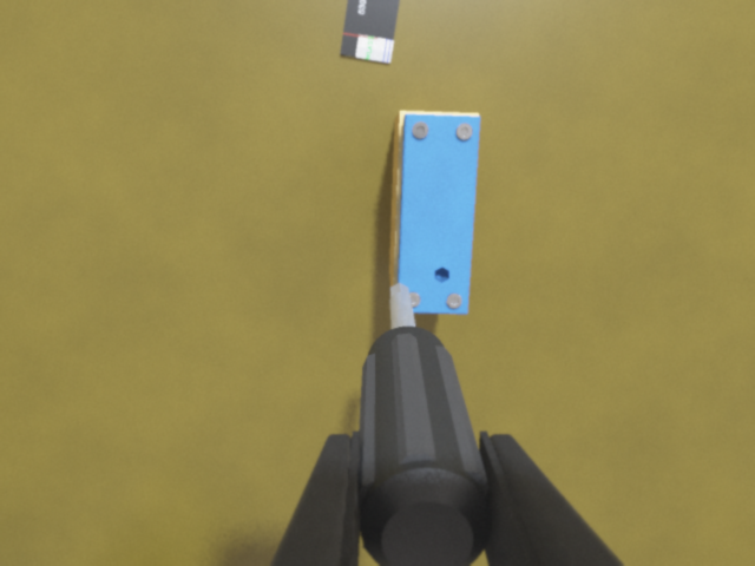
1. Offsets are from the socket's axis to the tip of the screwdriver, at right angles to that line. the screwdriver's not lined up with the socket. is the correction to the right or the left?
to the right
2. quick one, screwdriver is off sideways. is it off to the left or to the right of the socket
to the left
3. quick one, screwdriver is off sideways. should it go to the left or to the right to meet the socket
to the right
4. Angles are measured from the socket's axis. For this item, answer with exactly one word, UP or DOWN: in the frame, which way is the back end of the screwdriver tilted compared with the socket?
DOWN
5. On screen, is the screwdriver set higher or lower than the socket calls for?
higher
